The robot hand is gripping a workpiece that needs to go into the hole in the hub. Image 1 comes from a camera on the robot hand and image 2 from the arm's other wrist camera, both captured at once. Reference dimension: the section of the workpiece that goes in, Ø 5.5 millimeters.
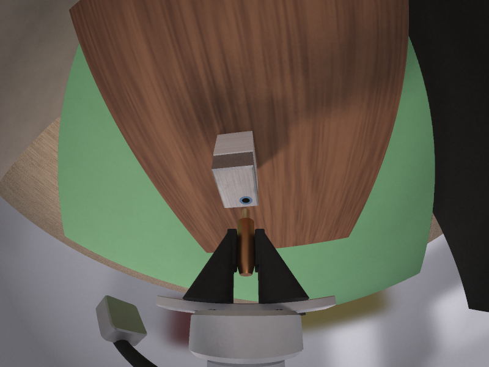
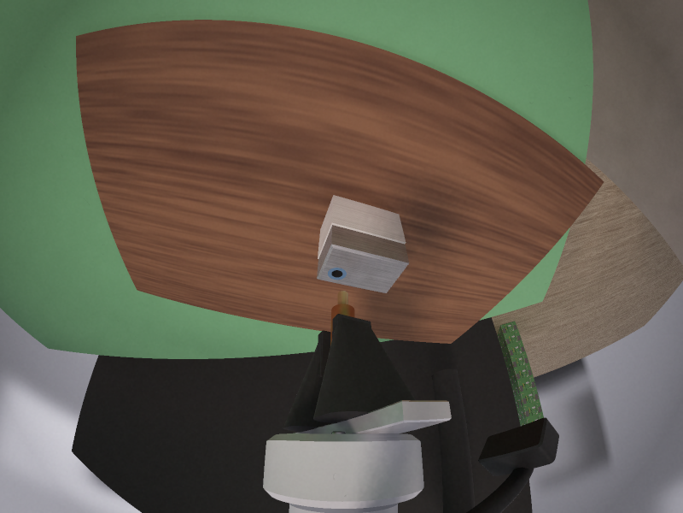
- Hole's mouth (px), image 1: [245, 200]
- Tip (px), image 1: [245, 209]
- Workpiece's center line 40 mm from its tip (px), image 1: [245, 260]
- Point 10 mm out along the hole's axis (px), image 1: [245, 210]
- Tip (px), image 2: [343, 292]
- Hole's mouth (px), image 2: [337, 273]
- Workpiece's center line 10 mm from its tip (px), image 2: [343, 308]
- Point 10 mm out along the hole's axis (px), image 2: [336, 288]
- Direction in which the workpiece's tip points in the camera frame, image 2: [0.00, -0.71, 0.70]
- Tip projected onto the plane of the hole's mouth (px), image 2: [343, 275]
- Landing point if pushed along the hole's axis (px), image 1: [245, 197]
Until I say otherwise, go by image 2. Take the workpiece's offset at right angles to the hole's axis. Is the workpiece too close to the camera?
No.
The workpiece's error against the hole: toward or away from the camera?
Away
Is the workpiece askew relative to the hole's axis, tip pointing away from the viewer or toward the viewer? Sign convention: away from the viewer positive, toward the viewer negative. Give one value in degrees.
0
